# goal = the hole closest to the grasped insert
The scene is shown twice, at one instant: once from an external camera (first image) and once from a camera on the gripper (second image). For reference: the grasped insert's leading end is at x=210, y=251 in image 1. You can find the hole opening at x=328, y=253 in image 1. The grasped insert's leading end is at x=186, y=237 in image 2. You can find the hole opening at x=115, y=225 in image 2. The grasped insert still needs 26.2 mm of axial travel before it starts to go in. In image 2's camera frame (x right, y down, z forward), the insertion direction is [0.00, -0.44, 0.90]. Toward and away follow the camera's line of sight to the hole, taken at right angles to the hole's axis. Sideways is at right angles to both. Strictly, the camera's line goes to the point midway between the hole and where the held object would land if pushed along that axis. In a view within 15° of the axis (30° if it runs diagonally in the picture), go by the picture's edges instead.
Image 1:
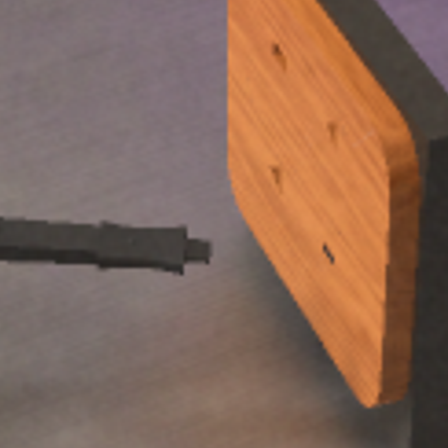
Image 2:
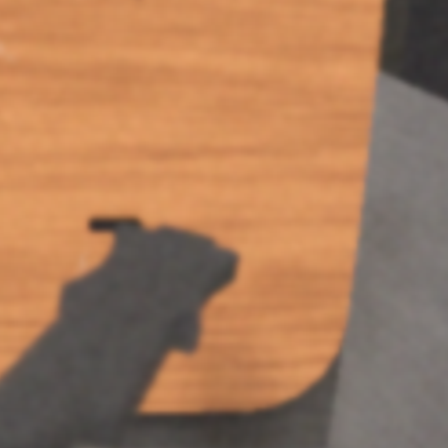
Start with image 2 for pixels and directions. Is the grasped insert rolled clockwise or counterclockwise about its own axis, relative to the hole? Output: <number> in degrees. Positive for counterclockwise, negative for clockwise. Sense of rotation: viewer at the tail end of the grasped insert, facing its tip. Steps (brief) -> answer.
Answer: Across its tip, its midline runs from x=155, y=230 to x=217, y=245
Matched to the hole, that would run from x=155, y=233 to x=217, y=242
So it's rolled about 6° clockwise
Answer: -6

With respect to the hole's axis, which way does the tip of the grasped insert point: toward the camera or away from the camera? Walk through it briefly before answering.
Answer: Tip at x=186, y=237
30 mm back along its center line: x=100, y=357
If it were straight, that would be at x=258, y=379
The difference has a component of 69.1 px toward the camera
At about 12.03 px/mm, that's 69.1 / 12.03 = 5.7 mm
Its tail end leans asin(5.7 / 30) = 11° that way, so its tip points away from the camera
Answer: Away

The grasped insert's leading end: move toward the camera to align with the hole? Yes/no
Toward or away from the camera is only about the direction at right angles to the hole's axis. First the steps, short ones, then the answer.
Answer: Image 2: tip at x=186, y=237, hole at x=115, y=225
Image 1: tip at x=210, y=251, hole at x=328, y=253
Let g be the gap along the axis, d the offset away from image 2's camera, and s the offset to the right in image 2
s ≈ 6.2 mm
In image 2 it looks 3.5 mm out along the axis: 0.36 g + 0.93 d - 0.05 s = 3.5
In image 1 it looks 22.7 mm out along the axis: 0.95 g + 0.06 d - 0.31 s = 22.7
Solving: g = 26.3 mm, d = -6.1 mm
Answer: No

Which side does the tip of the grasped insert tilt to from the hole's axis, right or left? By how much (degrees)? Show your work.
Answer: Tip at x=186, y=237
30 mm back along its center line: x=100, y=357
If it were straight, that would be at x=258, y=379
The difference has a component of 135.8 px left
At about 13.55 px/mm, that's 135.8 / 13.55 = 10.0 mm
Its tail end leans asin(10.0 / 30) = 19° that way, so its tip points right
Answer: 19° right
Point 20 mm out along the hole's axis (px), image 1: x=235, y=271
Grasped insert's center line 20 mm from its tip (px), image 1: x=108, y=245
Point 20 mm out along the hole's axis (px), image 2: x=141, y=292
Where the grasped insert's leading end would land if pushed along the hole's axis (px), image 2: x=144, y=157
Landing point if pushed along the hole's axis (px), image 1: x=334, y=227
